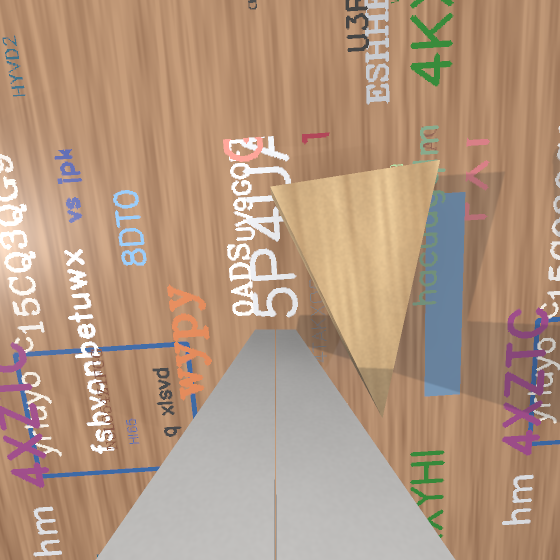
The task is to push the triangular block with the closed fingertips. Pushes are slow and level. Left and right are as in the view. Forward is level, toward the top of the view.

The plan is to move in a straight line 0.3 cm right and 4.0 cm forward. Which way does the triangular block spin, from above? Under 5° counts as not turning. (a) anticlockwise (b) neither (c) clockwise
c

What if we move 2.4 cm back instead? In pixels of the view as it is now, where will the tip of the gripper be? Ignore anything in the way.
(275, 418)

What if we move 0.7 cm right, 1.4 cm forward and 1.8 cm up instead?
(307, 308)

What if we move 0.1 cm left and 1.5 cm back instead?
(272, 388)

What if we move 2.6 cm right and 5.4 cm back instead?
(358, 504)
